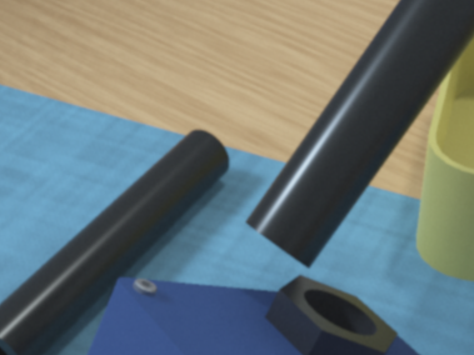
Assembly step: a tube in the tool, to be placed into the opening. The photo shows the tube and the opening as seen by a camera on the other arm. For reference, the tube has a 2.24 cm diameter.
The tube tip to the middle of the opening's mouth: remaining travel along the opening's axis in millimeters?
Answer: 4.9 mm
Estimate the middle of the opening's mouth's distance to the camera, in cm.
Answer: 23.8 cm
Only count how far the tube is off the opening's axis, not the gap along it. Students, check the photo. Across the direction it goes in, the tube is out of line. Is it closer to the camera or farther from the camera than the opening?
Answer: Farther
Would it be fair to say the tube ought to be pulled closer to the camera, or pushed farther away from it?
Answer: pulled
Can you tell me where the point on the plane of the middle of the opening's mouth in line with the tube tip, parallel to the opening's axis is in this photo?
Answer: [270, 260]
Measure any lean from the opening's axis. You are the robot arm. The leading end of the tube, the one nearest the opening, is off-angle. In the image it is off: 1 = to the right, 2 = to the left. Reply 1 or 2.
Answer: 2
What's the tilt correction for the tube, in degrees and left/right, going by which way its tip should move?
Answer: 7.9° right
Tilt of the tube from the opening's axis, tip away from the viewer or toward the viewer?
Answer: Toward
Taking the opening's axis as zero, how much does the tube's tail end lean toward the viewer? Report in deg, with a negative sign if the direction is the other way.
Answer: -16.9
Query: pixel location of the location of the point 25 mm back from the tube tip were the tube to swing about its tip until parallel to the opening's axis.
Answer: [316, 166]
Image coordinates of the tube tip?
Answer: [277, 245]
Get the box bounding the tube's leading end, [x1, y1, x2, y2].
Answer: [245, 222, 309, 268]
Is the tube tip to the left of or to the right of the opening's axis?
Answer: Left
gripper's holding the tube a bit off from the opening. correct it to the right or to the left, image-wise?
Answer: to the right
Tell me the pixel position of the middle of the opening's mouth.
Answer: [340, 311]
